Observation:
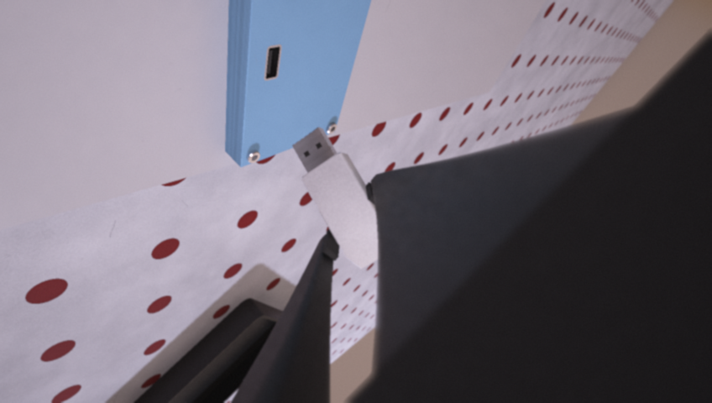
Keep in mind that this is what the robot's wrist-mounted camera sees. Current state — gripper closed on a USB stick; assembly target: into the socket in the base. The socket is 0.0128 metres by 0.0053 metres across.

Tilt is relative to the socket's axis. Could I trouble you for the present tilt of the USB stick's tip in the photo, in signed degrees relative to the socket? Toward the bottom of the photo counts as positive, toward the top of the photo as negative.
-18°

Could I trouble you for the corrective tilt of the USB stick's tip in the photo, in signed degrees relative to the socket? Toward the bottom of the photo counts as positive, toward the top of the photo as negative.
+18°

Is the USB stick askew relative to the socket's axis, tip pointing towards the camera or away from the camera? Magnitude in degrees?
13 degrees towards

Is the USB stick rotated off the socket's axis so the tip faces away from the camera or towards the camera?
Towards

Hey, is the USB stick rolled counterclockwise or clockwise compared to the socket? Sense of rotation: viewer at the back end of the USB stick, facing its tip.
Clockwise

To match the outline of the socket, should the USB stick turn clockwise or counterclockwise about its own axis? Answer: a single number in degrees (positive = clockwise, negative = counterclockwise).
-37

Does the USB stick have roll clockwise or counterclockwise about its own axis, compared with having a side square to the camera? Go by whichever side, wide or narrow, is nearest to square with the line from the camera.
Counterclockwise

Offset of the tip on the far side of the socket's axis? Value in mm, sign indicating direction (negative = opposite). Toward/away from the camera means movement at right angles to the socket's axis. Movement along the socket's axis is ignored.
-0.7

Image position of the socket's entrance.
[272, 62]

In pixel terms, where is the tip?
[307, 136]

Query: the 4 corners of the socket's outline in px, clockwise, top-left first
[268, 48], [280, 46], [276, 76], [265, 79]

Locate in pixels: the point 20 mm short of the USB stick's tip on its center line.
[335, 184]

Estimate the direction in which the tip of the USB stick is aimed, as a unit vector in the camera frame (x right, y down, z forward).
[-0.50, -0.86, 0.09]

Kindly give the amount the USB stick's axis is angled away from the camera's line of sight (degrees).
72

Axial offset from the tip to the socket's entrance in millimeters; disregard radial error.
33.6 mm

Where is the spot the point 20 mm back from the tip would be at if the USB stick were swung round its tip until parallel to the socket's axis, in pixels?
[345, 170]

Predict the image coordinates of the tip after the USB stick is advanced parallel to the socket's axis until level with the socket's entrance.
[252, 87]
